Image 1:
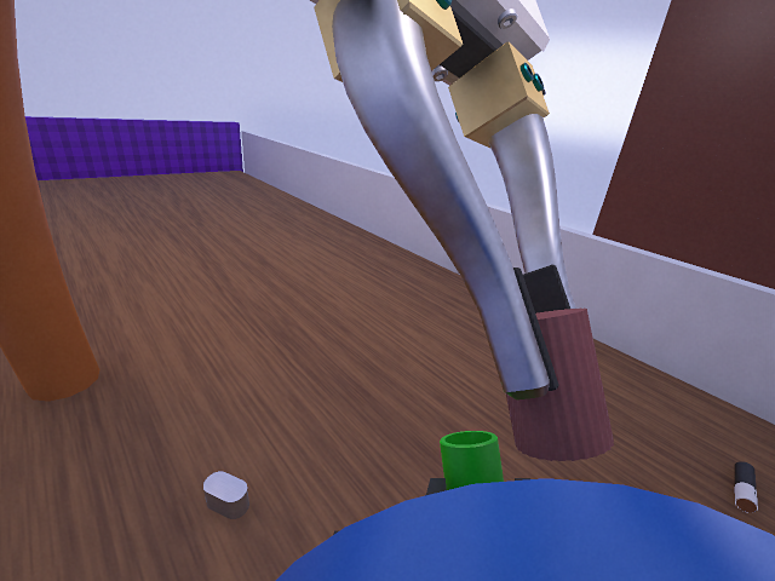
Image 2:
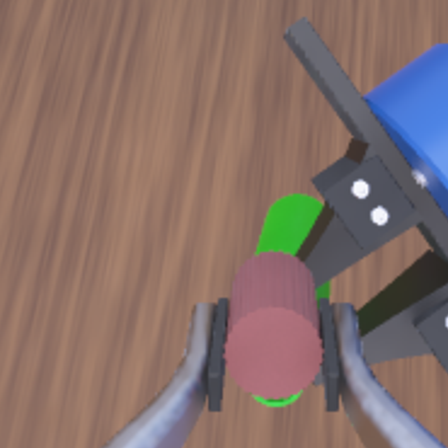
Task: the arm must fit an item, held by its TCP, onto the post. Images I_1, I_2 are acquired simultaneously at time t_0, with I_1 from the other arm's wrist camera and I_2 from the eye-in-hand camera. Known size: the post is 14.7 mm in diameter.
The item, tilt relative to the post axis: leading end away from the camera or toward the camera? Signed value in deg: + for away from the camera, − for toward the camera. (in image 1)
5
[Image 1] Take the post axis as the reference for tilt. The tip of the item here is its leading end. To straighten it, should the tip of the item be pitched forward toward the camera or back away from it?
The tip should be pitched forward toward the camera.
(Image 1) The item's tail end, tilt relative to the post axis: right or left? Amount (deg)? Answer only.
left, 2 degrees
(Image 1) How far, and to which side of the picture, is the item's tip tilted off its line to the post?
2° to the right
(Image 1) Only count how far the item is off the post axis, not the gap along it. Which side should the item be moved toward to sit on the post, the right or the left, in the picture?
left
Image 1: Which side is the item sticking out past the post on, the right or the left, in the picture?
right
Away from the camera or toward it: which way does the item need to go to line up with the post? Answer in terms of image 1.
away
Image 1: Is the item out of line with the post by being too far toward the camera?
Yes
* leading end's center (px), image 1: (562, 442)
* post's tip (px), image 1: (468, 437)
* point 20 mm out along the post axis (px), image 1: (457, 359)
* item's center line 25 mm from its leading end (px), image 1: (540, 328)
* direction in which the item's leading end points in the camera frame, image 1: [0.17, 0.98, -0.05]
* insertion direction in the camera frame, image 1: [0.11, 0.99, -0.12]
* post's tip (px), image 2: (274, 379)
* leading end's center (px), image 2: (273, 289)
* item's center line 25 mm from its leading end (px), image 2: (273, 346)
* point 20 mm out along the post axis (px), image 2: (266, 433)
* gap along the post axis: 1.0 mm
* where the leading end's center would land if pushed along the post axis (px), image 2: (274, 288)
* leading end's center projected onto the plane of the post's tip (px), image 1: (563, 446)
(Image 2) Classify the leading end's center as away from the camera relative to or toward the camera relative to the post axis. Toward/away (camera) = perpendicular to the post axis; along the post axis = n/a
toward
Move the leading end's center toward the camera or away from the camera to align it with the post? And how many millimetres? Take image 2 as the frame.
away, 23.2 mm
